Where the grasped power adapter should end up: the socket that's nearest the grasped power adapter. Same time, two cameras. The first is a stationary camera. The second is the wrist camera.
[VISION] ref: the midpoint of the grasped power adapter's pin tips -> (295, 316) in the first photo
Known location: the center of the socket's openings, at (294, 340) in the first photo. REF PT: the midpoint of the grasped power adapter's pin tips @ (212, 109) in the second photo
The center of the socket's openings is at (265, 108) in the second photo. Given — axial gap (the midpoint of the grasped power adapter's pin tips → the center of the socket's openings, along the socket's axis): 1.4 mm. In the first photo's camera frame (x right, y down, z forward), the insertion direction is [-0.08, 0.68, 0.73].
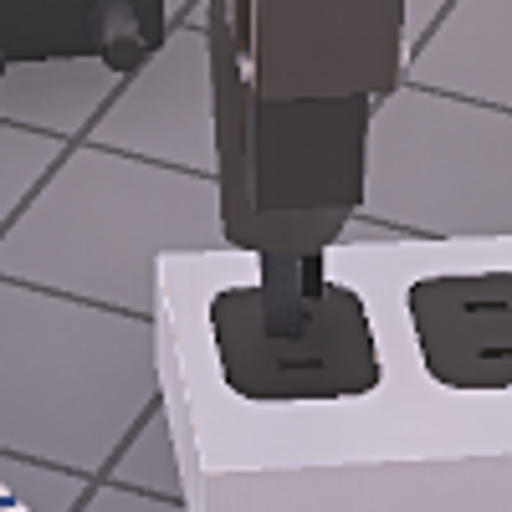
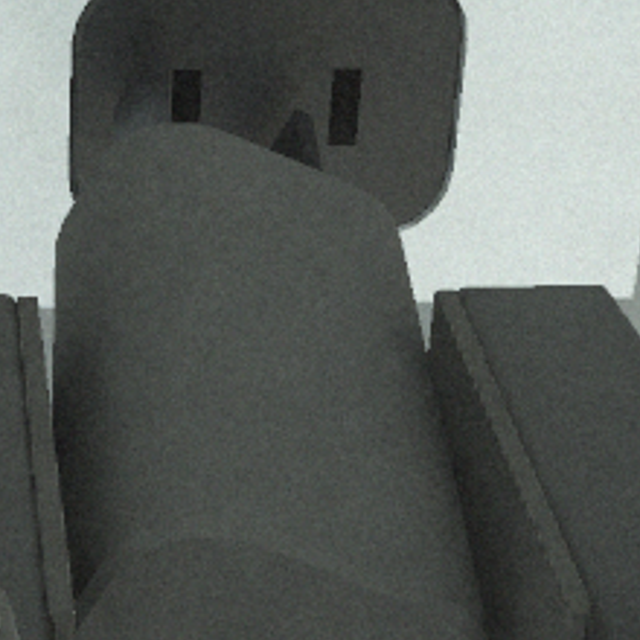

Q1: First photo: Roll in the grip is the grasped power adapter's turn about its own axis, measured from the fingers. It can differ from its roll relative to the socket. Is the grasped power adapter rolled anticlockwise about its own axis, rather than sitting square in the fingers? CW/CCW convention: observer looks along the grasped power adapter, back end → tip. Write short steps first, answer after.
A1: Across its tip, its midline runs from (276, 314) to (314, 319)
Square in the fingers, that would run from (276, 318) to (315, 314)
So it's rolled about 24° clockwise
So: No
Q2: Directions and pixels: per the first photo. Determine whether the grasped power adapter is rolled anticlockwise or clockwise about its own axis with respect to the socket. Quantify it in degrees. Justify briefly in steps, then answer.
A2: Across its tip, its midline runs from (276, 314) to (314, 319)
Matched to the socket, that would run from (276, 318) to (315, 314)
So it's rolled about 24° clockwise
So: 24° clockwise
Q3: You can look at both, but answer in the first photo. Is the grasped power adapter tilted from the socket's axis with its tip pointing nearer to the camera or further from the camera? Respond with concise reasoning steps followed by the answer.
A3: Tip at (295, 316)
10 mm back along its center line: (292, 261)
If it were straight, that would be at (296, 264)
The difference has a component of 2.8 px further from the camera
At about 3.67 px/mm, that's 2.8 / 3.67 = 0.8 mm
Its back end leans asin(0.8 / 10) = 5° that way, so its tip points nearer to the camera
So: Nearer
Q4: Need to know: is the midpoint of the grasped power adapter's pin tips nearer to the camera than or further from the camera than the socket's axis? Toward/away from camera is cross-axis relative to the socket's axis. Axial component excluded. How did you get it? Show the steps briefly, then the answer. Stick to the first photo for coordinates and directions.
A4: The first photo: tip at (295, 316), socket at (294, 340)
The second photo: tip at (212, 109), socket at (265, 108)
Let g be the gap along the axis, d the offset away from the first photo's camera, and s the offset to the right in the first photo
s ≈ 0.0 mm
In the first photo it looks 3.8 mm out along the axis: 0.81 g + 0.58 d = 3.8
In the second photo it looks -3.9 mm across the axis (right is positive): -0.88 d + 0.48 s = -3.9
Solving: g = 1.5 mm, d = 4.4 mm
So: Further
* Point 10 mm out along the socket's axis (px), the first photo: (296, 288)
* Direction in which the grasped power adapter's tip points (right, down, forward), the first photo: [0.00, 0.74, 0.68]
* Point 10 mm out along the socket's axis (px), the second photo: (288, 176)
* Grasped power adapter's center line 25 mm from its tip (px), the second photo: (233, 316)
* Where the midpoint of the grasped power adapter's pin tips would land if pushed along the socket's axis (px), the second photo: (210, 100)
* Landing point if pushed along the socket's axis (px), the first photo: (295, 323)
